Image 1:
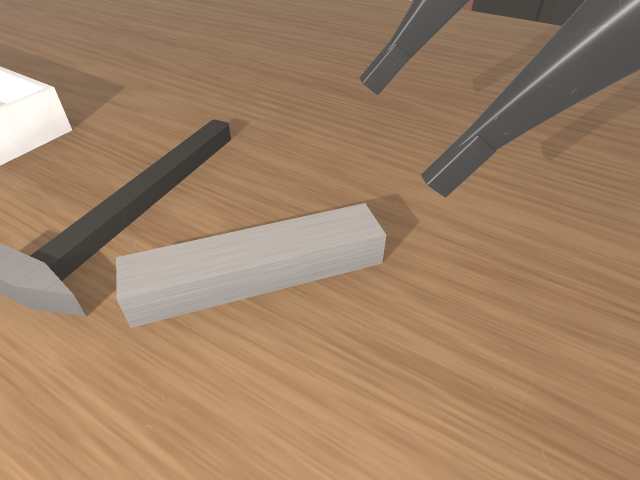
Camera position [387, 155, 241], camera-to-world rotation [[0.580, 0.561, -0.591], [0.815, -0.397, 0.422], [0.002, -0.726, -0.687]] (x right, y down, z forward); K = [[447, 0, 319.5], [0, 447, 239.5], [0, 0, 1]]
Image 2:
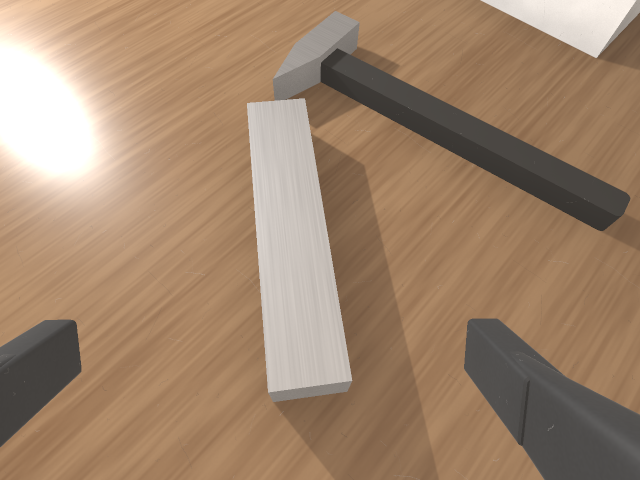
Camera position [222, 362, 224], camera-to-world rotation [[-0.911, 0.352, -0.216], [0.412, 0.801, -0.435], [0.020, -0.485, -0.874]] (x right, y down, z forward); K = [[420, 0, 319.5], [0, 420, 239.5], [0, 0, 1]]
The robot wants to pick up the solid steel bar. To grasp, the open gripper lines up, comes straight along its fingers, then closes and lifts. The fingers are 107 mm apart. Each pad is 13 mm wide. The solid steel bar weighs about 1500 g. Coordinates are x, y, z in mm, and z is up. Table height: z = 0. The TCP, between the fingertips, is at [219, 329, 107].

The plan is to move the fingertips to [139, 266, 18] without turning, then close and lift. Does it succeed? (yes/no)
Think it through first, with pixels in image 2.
Open fingertips: [282, 229] and [469, 229]
Their height above the table: 18 mm
Way in: a finger hits the solid steel bar at [277, 248].
Answer: no

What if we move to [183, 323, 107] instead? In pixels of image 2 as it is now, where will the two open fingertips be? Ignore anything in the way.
[200, 277] and [551, 277]

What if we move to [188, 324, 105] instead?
[187, 288] and [538, 287]

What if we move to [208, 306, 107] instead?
[106, 261] and [453, 261]
